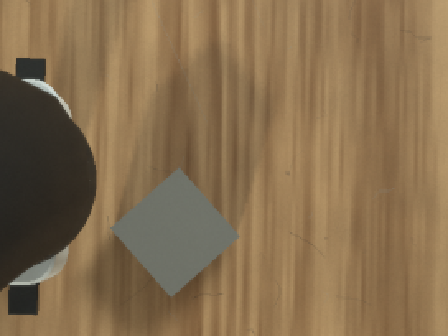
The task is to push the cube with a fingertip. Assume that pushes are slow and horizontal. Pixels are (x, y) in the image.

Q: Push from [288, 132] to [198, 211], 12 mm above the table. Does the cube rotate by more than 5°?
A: No.
